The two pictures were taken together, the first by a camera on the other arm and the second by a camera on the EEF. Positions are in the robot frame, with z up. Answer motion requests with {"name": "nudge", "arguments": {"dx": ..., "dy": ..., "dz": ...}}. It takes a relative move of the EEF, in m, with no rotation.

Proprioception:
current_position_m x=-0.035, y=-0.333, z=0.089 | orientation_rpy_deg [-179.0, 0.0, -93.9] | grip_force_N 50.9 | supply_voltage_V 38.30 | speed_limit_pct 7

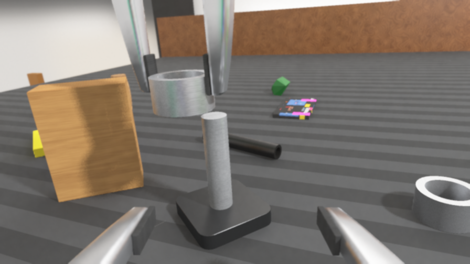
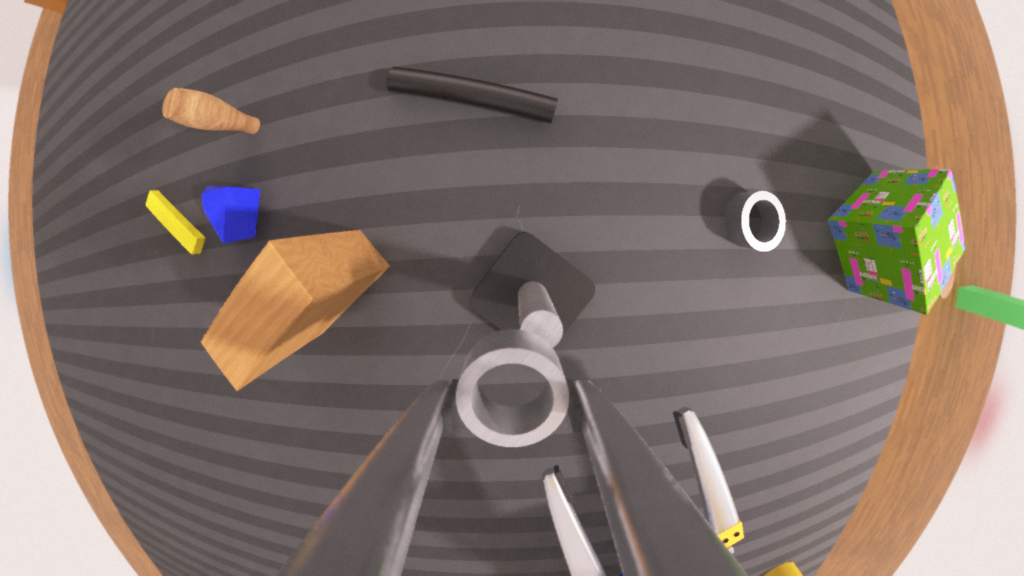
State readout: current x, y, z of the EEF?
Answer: x=-0.035, y=-0.333, z=0.089
